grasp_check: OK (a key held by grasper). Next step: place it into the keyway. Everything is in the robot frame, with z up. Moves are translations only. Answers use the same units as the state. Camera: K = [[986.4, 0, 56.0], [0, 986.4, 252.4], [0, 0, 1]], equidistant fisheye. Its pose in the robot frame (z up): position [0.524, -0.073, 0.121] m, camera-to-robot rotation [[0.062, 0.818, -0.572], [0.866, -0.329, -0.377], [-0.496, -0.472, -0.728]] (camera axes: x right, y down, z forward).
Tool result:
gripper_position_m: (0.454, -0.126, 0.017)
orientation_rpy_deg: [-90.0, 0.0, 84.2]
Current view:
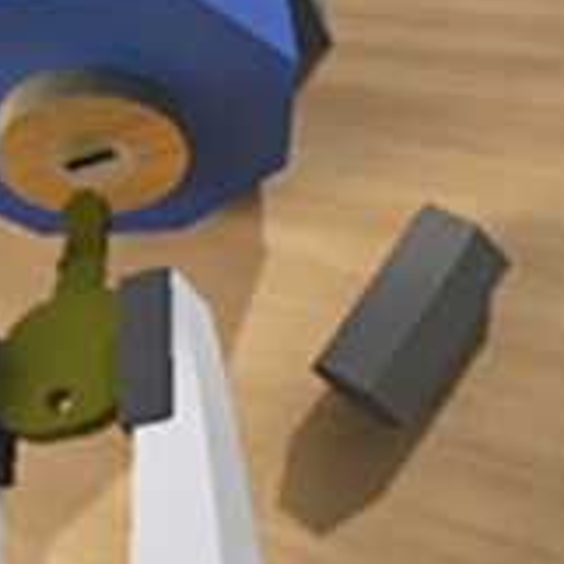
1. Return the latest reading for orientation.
[-90.0, 0.0, 84.2]
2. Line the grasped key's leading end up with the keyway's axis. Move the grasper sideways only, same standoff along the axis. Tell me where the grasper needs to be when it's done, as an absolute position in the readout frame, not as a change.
(0.454, -0.124, 0.020)
